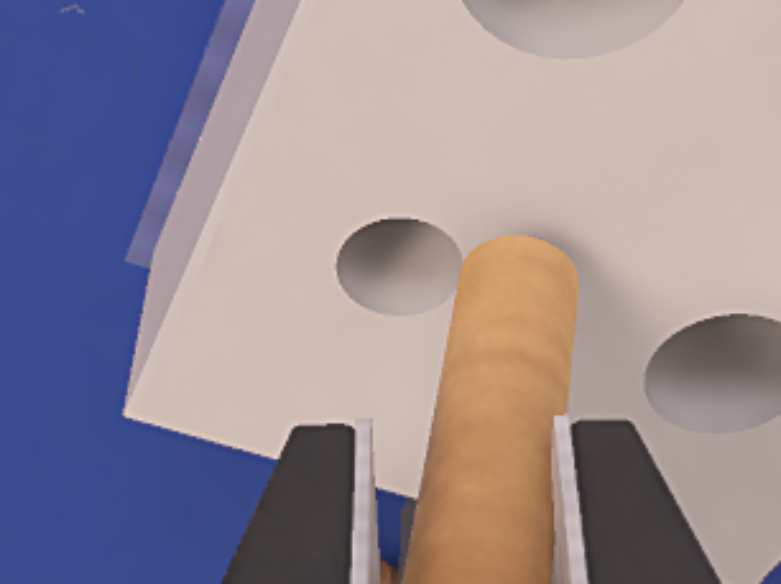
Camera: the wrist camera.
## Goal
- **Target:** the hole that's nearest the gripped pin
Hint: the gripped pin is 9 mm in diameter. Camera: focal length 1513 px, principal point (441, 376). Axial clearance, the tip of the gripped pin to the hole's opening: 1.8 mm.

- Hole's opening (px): (400, 268)
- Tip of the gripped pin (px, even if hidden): (519, 277)
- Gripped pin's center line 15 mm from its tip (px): (499, 418)
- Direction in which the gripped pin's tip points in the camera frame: [0.13, -0.68, 0.72]
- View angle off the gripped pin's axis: 40°
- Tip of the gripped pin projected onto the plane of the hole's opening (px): (518, 261)
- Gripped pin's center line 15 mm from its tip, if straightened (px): (532, 421)
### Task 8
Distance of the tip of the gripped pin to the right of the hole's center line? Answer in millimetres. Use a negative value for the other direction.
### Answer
9.0
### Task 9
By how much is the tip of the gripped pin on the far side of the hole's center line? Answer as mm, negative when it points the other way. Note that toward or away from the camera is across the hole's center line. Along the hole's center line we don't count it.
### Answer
-0.2
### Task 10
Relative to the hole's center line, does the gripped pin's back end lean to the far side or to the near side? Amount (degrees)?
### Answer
1° to the near side
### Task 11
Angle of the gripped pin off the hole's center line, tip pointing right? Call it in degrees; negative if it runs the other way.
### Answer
8
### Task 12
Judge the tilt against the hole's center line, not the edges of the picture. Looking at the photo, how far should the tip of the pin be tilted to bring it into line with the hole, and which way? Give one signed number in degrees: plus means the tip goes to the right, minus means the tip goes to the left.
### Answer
-8°
